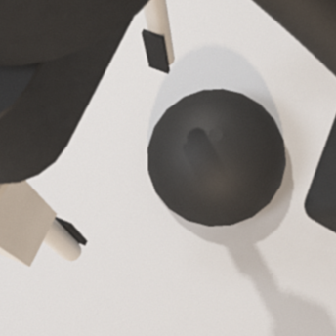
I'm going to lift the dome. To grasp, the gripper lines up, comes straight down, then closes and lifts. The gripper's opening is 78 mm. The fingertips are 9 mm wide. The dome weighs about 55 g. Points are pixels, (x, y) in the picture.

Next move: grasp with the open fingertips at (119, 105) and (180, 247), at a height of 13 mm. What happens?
A finger catches its edge, and pushes it aside.
